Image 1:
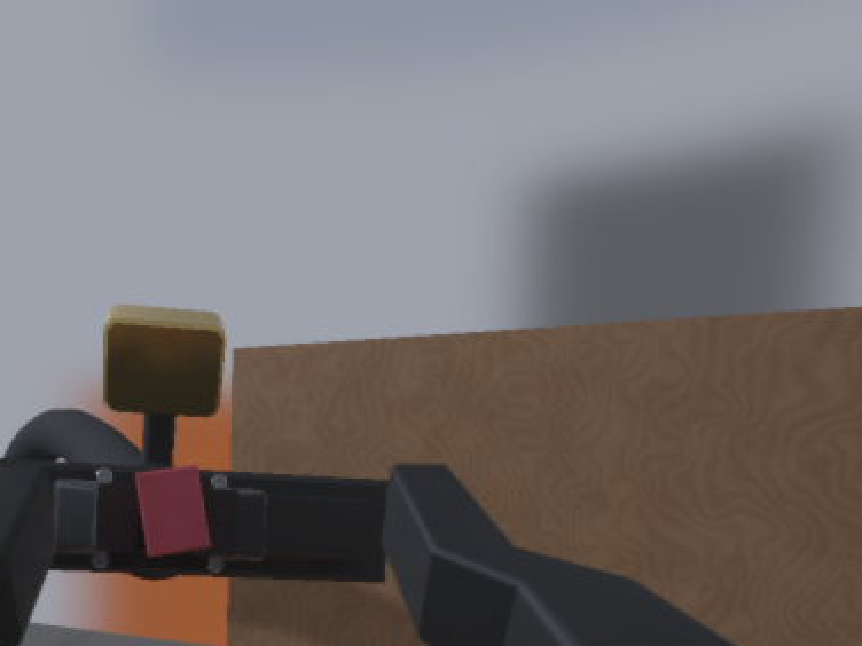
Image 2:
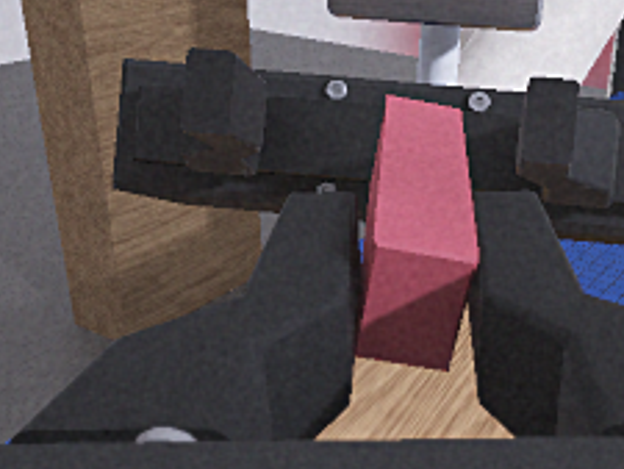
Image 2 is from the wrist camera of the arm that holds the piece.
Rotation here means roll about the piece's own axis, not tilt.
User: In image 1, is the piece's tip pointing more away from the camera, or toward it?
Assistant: toward

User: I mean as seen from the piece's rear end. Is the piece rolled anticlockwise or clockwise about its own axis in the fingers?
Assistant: clockwise

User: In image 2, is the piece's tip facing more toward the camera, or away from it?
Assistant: away

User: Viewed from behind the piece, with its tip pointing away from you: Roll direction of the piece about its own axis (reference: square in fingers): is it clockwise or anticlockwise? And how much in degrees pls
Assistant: clockwise, 12 degrees
